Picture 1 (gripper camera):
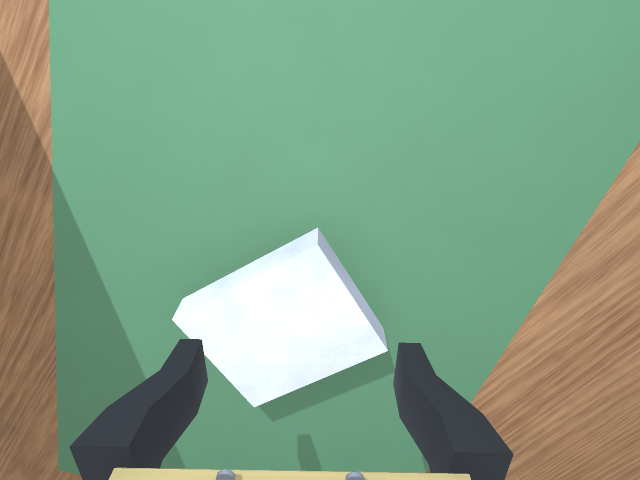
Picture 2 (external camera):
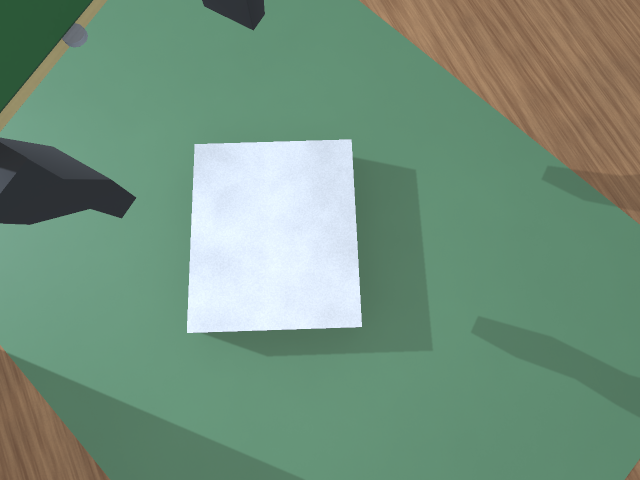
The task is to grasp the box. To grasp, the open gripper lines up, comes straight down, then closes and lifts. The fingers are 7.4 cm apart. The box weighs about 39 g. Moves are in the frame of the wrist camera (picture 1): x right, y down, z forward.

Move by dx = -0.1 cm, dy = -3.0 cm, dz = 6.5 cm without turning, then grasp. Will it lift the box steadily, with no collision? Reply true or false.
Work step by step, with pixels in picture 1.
Open fingertips: (237, 270) and (371, 272)
Their height above the table: 1.2 cm
Way in: a finger hits the box at (235, 286).
Answer: false
